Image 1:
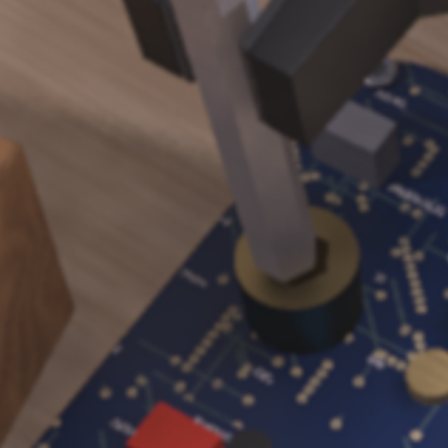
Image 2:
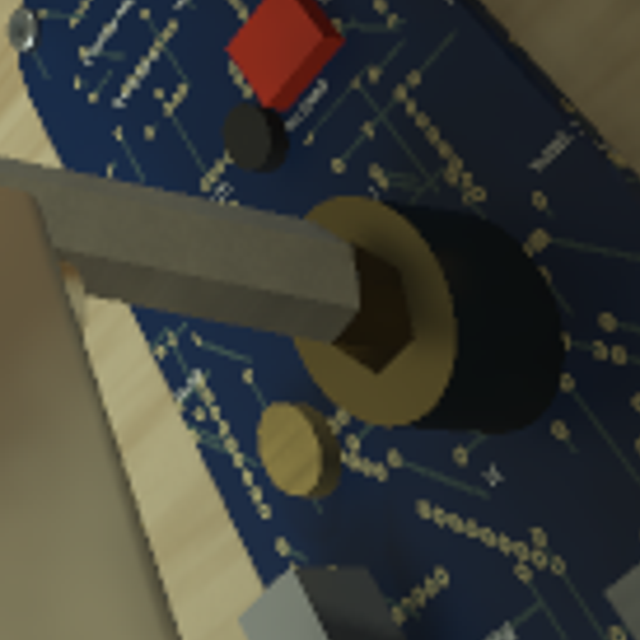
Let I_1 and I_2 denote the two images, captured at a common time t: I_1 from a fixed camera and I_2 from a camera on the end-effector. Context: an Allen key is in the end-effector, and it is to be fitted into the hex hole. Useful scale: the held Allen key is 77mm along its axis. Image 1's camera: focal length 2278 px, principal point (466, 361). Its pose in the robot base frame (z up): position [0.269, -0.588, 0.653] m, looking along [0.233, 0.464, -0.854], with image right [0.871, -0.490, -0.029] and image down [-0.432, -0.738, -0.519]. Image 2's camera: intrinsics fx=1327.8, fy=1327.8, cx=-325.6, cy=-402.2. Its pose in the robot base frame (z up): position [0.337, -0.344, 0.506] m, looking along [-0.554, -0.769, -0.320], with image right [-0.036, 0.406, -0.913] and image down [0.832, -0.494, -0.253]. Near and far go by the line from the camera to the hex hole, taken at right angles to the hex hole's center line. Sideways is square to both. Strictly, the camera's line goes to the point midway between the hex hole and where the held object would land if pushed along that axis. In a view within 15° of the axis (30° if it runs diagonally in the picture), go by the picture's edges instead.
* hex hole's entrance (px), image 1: (296, 256)

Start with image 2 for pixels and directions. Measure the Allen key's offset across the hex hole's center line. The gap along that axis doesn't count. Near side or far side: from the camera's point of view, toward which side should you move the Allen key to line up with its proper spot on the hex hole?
Near side

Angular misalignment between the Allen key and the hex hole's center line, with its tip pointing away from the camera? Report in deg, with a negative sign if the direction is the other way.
-10

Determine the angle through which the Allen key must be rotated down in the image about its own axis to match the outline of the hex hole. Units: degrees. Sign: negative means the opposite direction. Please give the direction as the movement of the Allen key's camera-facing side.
0
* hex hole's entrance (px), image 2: (363, 306)
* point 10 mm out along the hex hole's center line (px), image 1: (289, 212)
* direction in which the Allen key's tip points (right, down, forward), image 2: [0.96, 0.25, 0.14]
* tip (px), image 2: (329, 282)
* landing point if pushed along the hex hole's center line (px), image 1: (287, 263)
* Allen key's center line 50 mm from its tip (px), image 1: (234, 67)
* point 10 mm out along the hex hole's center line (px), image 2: (265, 296)
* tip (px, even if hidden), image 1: (285, 252)

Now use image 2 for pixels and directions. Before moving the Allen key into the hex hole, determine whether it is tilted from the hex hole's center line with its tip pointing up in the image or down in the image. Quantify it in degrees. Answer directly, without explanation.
down, 4 degrees

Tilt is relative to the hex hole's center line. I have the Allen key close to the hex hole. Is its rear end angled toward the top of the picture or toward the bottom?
Top
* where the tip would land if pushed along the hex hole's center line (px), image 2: (354, 285)
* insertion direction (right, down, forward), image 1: [0.03, 0.52, 0.85]
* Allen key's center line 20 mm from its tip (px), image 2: (98, 235)
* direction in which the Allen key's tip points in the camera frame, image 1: [0.04, 0.35, 0.94]

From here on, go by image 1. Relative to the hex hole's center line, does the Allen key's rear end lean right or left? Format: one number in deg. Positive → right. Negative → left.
-2

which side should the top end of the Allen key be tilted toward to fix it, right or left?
right
